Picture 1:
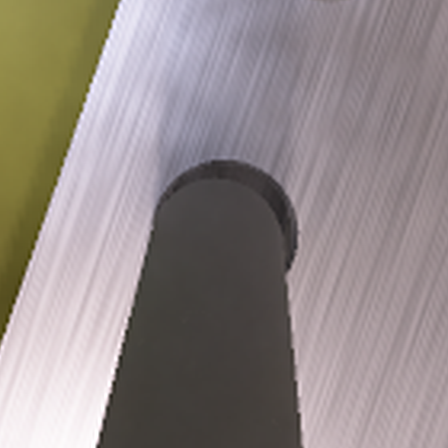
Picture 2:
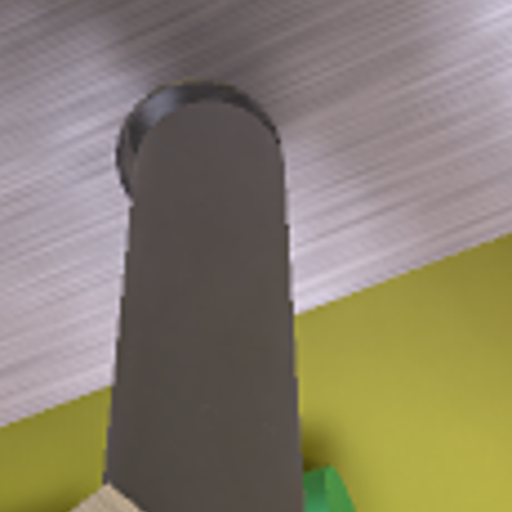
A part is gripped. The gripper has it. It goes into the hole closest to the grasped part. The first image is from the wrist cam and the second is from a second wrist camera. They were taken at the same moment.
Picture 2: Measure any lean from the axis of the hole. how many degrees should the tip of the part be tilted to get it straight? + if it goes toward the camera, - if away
-3.0°
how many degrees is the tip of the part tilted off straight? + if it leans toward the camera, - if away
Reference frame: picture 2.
+3.0°
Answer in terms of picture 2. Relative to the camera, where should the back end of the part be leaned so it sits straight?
Toward the camera
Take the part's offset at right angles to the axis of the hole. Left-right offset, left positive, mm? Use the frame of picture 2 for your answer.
-1.1 mm
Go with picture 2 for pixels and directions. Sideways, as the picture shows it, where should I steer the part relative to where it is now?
Further left
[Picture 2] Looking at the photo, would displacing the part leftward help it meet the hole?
Yes
